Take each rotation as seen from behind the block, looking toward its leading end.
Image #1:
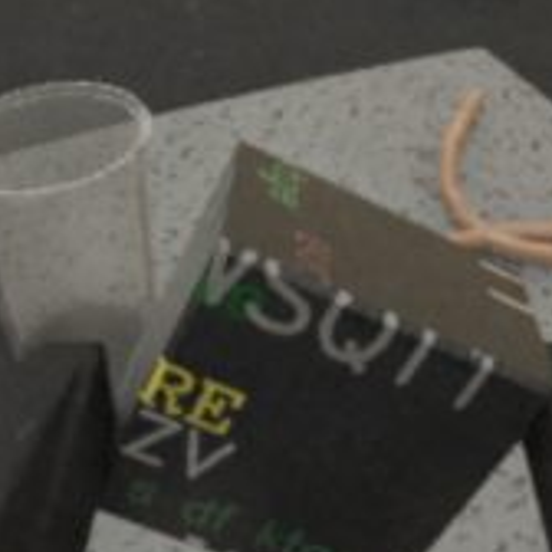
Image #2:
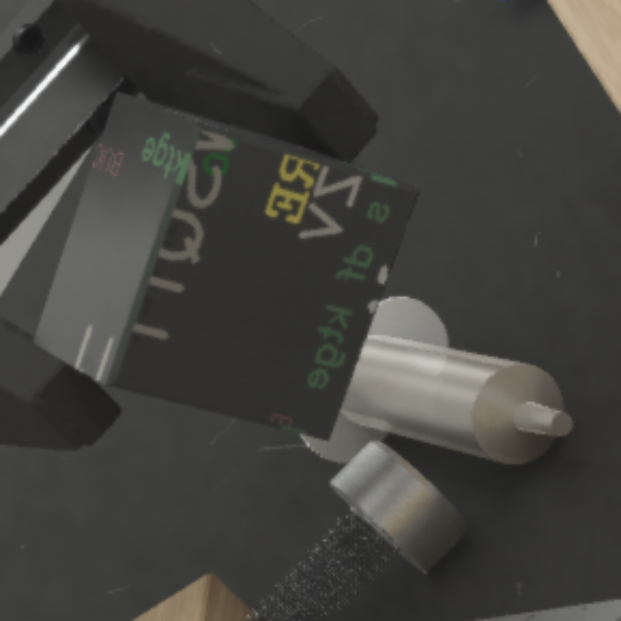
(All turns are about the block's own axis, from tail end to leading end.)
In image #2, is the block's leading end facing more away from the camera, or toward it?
Toward
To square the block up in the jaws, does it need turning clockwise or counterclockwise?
Counterclockwise
